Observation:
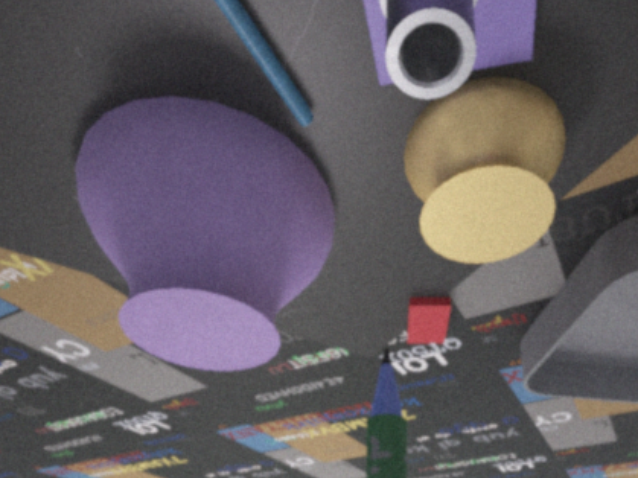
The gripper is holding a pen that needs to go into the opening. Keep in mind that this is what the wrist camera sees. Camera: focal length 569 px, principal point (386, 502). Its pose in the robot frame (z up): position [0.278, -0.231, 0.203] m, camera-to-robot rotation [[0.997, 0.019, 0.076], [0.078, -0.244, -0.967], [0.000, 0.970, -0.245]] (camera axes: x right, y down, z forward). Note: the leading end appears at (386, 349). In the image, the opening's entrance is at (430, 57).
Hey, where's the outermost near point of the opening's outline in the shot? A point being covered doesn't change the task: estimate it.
(431, 25)
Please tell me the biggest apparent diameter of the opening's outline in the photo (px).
62
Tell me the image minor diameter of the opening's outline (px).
57
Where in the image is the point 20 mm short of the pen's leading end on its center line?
(386, 425)
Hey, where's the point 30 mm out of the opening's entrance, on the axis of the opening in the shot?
(432, 147)
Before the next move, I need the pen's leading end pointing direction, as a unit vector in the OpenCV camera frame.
[0.00, -0.97, 0.24]
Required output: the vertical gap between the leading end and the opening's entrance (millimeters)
83.9
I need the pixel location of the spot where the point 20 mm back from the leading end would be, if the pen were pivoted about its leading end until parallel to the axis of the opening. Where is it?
(386, 425)
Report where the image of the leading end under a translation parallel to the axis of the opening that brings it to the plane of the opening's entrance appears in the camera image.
(386, 78)
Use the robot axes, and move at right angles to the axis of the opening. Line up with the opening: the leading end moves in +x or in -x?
+x
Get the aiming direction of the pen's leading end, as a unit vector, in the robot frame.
[0.00, 0.00, -1.00]
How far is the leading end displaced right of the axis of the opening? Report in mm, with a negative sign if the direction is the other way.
-12.1
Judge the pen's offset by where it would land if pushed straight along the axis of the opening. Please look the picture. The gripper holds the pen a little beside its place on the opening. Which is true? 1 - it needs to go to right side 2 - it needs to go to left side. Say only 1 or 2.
1
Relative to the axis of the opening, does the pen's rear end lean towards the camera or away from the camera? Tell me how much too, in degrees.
0 degrees
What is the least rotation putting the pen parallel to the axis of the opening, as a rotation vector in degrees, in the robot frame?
[0, 0, 0]
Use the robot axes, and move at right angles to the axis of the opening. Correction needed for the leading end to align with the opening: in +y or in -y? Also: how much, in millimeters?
6.8 mm +y
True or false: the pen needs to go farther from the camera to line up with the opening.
False
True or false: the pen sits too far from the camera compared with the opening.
True
